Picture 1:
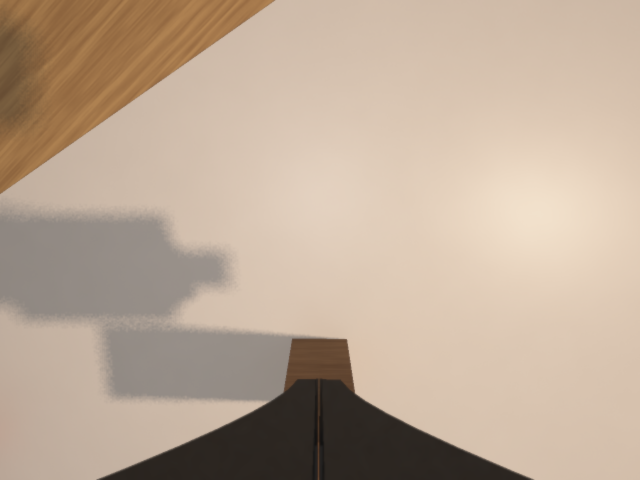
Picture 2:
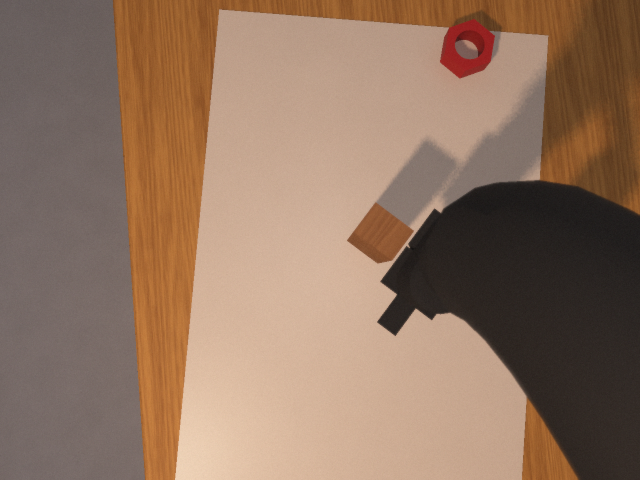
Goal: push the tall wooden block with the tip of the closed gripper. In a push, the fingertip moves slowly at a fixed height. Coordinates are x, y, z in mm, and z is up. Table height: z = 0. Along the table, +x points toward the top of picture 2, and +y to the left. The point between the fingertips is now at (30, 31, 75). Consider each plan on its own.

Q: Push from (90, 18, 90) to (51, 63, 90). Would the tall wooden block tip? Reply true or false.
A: true

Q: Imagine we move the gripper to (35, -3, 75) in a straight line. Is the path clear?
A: Yes.

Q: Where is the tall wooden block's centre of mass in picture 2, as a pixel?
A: (376, 236)

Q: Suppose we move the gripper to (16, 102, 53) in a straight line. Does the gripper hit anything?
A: Yes.
